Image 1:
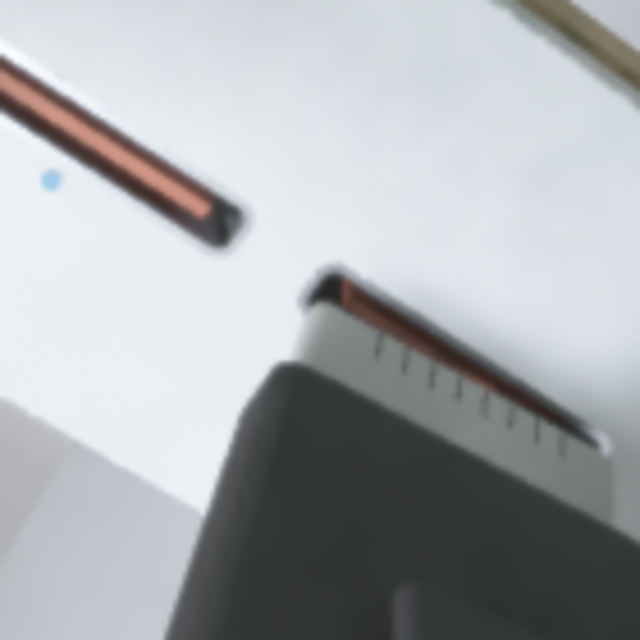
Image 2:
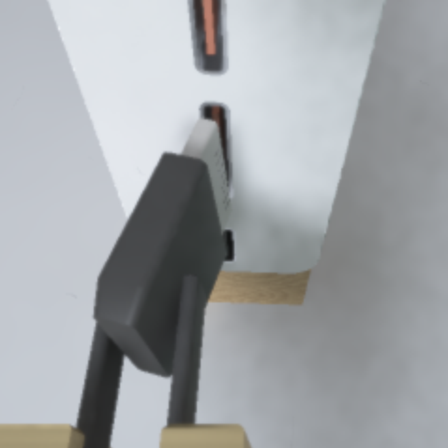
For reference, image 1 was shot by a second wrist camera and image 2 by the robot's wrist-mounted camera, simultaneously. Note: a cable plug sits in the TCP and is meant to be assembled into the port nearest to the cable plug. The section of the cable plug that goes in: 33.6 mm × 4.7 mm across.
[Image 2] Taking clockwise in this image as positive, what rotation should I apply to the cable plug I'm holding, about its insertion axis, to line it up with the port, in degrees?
+4°
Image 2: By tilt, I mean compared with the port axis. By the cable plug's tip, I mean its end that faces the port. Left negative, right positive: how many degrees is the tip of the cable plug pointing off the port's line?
15°
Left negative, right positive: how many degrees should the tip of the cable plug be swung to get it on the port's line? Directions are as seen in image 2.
-15°
